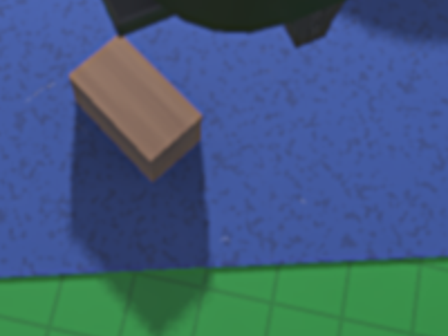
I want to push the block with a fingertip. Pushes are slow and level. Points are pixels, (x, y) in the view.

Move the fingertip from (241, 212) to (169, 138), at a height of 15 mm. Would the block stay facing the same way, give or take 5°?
Yes.
